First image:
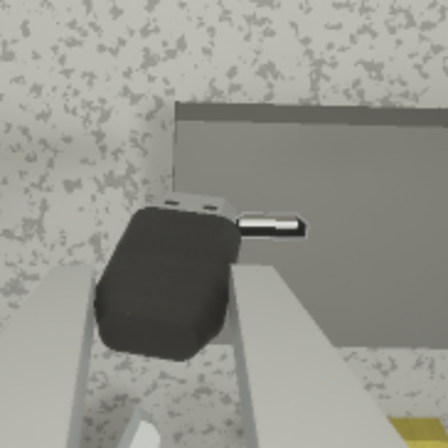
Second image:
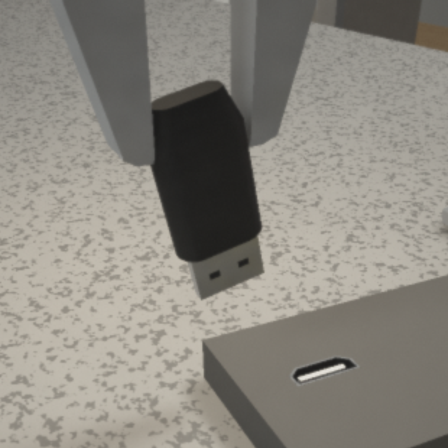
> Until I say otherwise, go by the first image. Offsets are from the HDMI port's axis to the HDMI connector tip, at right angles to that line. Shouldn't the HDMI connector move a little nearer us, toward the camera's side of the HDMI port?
No
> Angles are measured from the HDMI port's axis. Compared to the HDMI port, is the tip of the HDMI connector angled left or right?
Right.
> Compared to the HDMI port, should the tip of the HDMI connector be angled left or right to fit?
Left.
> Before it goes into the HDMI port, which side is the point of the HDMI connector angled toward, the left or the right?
It's angled toward the right.
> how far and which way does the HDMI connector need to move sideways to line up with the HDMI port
12.3 mm right
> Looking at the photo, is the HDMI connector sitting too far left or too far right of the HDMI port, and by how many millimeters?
Too far left, 12.3 mm
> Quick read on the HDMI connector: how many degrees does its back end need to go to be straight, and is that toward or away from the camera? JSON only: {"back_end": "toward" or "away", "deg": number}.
{"back_end": "away", "deg": 3}
